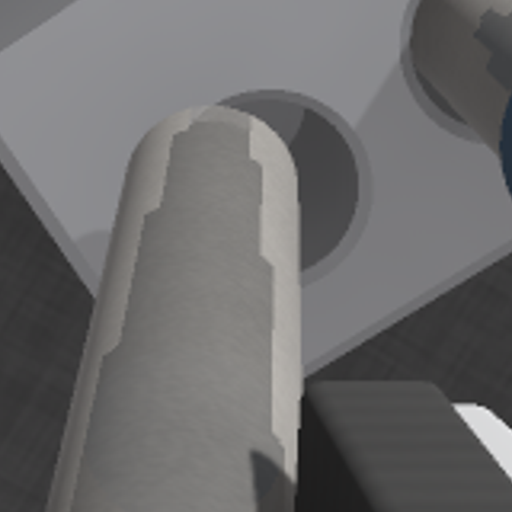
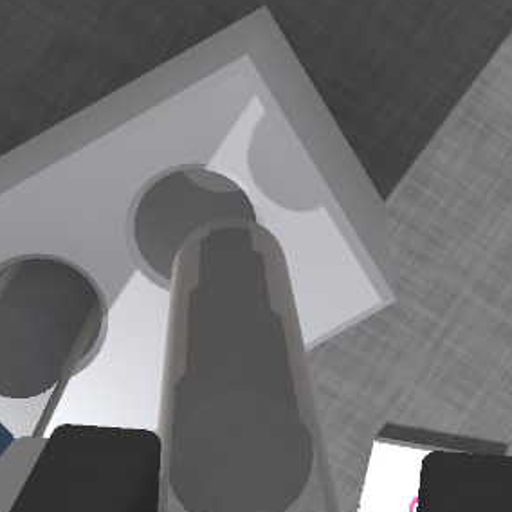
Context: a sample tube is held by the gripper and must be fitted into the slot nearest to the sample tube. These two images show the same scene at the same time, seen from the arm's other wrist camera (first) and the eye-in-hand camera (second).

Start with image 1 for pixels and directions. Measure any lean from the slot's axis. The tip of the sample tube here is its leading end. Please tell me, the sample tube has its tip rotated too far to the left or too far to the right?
Too far to the right.
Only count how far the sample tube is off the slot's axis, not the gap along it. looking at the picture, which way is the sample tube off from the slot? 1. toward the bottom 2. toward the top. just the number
2
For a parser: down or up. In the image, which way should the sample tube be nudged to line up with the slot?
down
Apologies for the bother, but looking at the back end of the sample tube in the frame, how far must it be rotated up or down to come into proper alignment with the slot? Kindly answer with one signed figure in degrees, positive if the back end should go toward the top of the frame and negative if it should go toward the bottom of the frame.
+4°
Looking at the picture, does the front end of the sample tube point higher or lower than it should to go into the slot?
higher
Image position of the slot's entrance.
(266, 193)
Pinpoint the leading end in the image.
(210, 185)
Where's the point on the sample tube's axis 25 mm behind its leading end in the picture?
(200, 282)
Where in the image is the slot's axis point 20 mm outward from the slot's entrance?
(289, 251)
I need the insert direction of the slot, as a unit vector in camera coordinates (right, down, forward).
[0.05, -0.30, 0.95]
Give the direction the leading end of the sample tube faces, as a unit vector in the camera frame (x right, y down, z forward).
[0.15, -0.36, 0.92]
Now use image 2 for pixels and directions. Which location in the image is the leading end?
(229, 270)
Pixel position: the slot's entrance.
(194, 230)
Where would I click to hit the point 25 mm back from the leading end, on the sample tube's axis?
(233, 338)
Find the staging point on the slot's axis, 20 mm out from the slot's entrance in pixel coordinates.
(175, 285)
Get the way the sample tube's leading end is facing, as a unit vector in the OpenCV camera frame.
[-0.18, -0.09, 0.98]
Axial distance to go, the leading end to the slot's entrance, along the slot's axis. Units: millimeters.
7.7 mm
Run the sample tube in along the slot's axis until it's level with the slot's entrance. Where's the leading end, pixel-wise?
(234, 249)
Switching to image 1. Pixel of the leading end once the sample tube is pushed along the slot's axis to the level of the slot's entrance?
(204, 166)
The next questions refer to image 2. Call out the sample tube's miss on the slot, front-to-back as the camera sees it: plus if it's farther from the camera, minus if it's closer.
+1.3 mm
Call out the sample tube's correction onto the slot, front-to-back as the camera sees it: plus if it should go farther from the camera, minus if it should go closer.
-1.3 mm
